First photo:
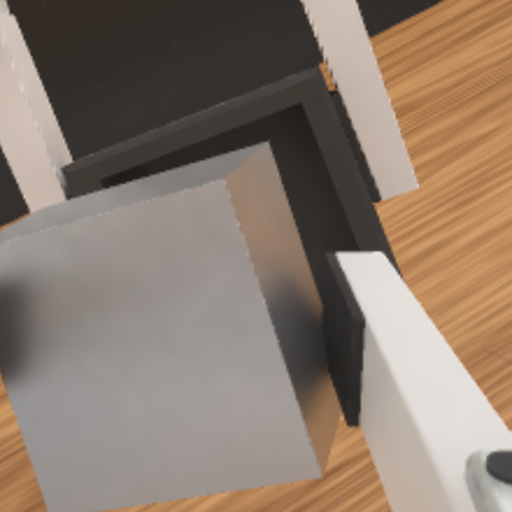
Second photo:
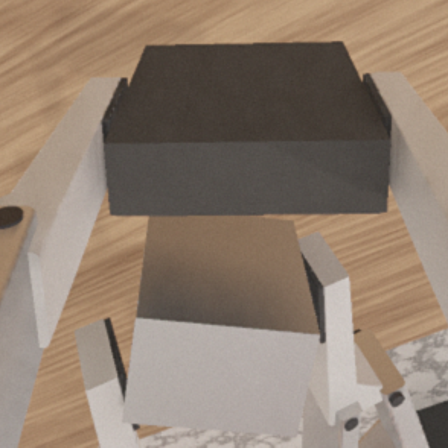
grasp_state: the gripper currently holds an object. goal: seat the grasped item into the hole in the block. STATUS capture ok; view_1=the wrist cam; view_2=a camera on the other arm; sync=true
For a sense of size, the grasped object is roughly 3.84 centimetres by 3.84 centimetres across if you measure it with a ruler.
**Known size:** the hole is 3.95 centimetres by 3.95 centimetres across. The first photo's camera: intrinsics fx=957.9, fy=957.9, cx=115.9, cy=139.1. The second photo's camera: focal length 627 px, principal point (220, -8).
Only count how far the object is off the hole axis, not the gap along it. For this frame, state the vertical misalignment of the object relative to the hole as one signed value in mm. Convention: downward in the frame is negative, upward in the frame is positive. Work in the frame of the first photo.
-2 mm
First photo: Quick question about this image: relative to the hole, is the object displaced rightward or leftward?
It's displaced leftward.
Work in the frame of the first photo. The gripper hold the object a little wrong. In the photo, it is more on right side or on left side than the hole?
Left side
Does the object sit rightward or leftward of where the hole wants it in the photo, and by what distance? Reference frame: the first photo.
Leftward, 6 mm
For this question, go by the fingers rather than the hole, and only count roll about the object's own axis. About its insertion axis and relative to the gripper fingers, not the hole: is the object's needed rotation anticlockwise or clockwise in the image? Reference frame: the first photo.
clockwise
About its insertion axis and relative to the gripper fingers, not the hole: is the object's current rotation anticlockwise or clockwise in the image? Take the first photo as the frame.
anticlockwise
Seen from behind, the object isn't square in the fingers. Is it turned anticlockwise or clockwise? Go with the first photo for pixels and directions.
anticlockwise
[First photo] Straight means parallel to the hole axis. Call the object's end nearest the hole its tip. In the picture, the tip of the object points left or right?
right
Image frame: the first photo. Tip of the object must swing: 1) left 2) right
1
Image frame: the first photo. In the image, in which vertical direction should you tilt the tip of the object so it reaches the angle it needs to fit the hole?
Down
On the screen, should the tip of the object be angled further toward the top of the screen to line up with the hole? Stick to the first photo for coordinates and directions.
No
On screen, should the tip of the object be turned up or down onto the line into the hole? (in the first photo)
down
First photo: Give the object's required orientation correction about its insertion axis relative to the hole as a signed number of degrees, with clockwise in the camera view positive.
-3.5°
